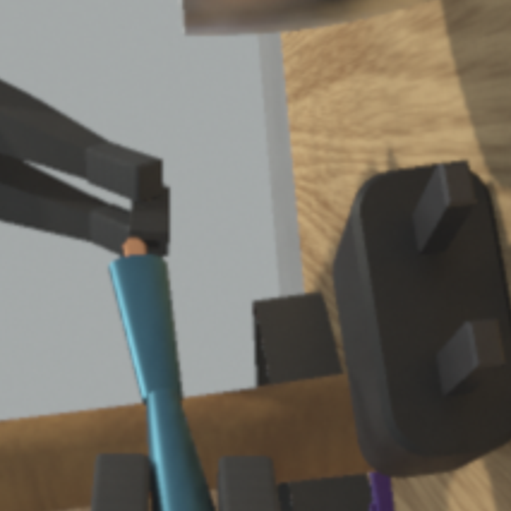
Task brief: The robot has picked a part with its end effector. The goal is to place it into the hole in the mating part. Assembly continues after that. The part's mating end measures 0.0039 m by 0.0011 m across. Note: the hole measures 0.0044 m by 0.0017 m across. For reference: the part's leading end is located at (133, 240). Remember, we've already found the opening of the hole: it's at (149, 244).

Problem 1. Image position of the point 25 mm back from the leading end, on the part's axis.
(148, 321)
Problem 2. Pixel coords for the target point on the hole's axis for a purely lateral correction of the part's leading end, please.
(148, 250)
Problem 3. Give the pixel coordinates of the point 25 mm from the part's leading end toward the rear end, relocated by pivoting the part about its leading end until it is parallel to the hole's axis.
(128, 305)
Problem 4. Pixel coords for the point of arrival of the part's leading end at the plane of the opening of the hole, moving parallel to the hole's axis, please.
(133, 234)
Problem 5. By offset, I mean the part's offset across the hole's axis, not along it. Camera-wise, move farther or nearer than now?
Farther
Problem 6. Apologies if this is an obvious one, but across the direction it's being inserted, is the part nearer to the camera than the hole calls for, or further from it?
nearer
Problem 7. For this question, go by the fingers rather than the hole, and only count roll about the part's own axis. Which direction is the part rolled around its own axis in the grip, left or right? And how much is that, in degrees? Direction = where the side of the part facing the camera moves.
Unclear from this view: probably between 6° left and 24° right. A closer look or another angle would help.
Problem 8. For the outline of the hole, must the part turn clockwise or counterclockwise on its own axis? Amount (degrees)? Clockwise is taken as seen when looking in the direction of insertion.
Hard to tell from this view: somewhere between 7° clockwise and 23° counterclockwise. I'd look again from closer, or from another side.
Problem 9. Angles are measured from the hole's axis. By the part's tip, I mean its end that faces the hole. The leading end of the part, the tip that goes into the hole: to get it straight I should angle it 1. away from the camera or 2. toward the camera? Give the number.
1
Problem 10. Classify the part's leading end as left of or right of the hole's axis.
Left
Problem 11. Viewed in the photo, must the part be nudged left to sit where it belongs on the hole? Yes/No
No
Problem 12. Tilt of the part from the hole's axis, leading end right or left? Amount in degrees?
8° left
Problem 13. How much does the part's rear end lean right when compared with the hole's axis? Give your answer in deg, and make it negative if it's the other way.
8
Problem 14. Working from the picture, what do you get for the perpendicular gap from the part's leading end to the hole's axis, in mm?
3
